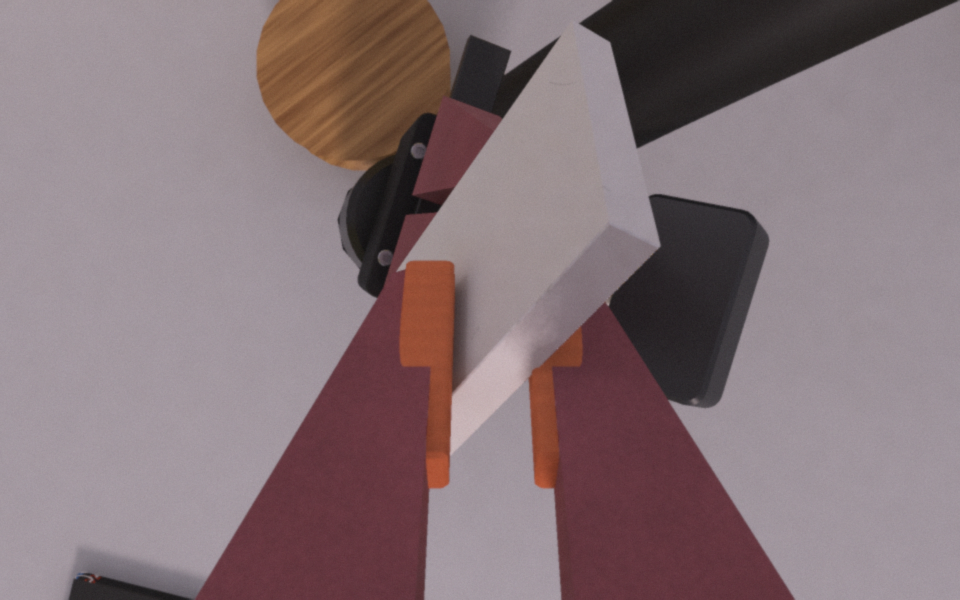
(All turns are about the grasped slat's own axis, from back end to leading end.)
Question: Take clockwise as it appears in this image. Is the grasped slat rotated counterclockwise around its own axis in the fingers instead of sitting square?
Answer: no

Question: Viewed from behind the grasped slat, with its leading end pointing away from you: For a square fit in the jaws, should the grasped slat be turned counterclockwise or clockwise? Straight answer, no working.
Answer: counterclockwise

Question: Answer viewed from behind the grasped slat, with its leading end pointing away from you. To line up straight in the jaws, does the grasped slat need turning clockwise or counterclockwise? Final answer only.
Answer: counterclockwise
